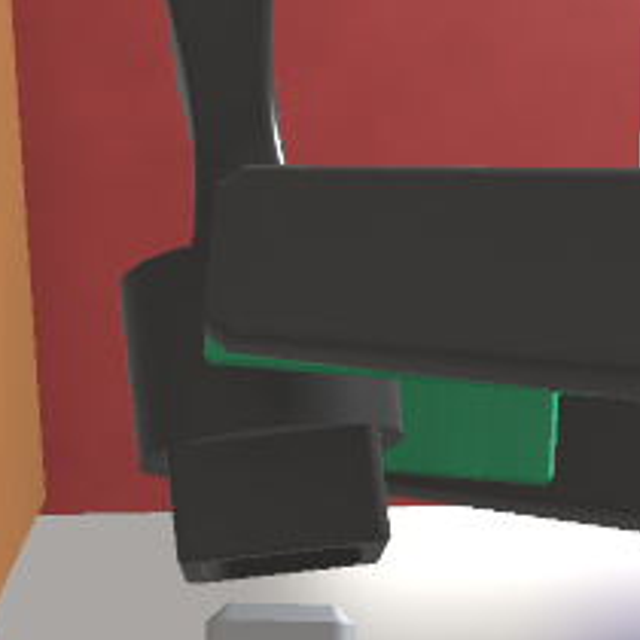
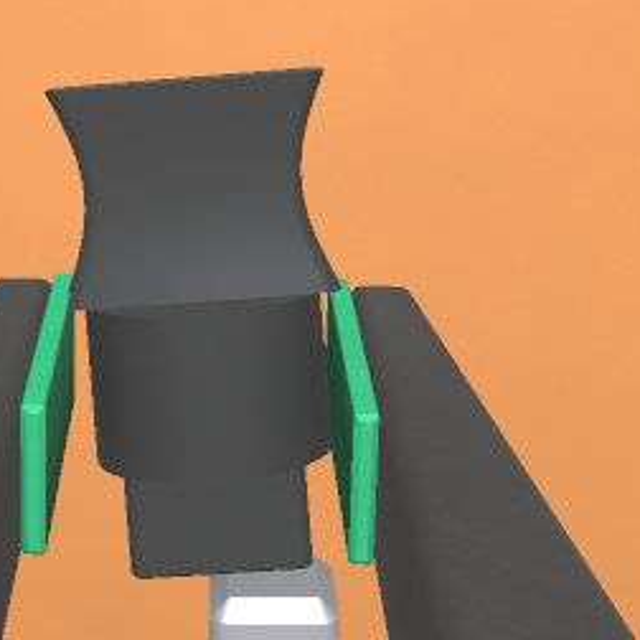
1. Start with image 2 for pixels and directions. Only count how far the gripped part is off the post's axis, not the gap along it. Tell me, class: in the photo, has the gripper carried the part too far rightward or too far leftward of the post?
It has carried it too far leftward.
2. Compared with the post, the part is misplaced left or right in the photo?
Left
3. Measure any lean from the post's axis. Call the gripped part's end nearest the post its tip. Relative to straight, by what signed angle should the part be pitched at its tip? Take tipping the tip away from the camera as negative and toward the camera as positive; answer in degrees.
-8°
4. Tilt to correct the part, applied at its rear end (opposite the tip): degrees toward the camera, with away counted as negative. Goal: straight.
8°
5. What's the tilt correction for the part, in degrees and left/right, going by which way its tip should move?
4° left
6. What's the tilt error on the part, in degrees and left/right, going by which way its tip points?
4° right
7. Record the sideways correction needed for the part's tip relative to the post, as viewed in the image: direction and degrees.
Left, 4°
